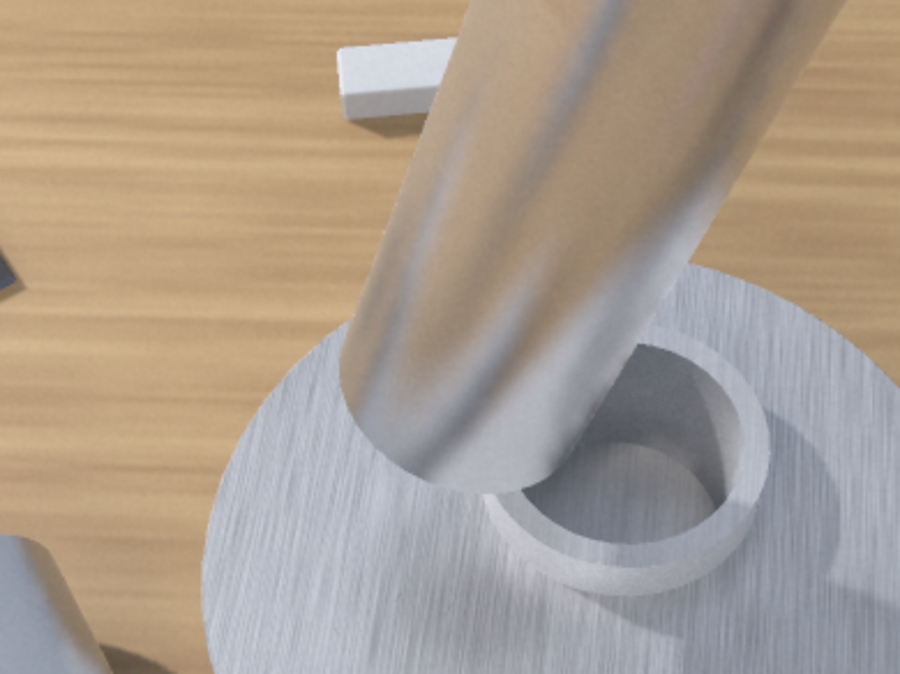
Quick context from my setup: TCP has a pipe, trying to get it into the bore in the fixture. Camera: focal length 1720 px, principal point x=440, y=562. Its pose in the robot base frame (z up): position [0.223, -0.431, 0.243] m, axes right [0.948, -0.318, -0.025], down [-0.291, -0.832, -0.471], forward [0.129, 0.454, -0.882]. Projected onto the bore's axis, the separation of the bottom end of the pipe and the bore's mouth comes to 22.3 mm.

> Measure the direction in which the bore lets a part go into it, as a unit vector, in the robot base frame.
[0.00, 0.00, -1.00]
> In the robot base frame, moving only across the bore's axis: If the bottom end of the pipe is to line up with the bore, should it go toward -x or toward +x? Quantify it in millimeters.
23 mm +x
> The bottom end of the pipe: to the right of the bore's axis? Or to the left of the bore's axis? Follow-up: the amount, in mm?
22 mm left
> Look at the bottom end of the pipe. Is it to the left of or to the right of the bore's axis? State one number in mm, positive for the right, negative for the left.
-22
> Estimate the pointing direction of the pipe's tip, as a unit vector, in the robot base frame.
[-0.30, 0.05, -0.95]
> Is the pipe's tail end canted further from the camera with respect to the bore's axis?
yes
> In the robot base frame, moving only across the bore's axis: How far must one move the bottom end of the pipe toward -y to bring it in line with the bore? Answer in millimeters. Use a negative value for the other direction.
2
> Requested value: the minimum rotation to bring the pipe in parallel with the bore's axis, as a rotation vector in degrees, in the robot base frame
[-3, -17, 0]
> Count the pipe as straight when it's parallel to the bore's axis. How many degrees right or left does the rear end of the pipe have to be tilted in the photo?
17° left.
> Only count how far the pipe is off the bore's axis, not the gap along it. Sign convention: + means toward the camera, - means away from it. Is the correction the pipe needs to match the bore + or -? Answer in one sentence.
The correction is -.
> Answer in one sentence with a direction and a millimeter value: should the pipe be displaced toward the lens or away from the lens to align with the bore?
It should be displaced 7 mm away from the lens.
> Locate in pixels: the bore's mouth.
x=624, y=439
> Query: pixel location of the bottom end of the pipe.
x=462, y=386
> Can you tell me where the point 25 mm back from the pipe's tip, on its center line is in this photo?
x=524, y=259
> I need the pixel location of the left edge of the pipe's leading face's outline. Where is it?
x=339, y=357
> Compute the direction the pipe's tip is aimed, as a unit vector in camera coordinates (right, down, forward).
[-0.27, 0.50, 0.82]
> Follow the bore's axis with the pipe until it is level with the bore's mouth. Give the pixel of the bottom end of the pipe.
x=465, y=477
